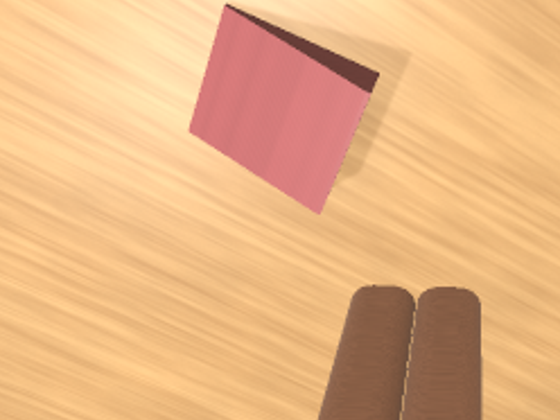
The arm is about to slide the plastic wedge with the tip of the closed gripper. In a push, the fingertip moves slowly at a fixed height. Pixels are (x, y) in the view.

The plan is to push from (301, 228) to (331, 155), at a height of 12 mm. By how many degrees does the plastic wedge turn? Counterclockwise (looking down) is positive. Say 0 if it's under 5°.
26

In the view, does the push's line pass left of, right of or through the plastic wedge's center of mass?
Right of it

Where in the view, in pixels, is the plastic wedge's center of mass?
(297, 117)

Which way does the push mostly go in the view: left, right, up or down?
up
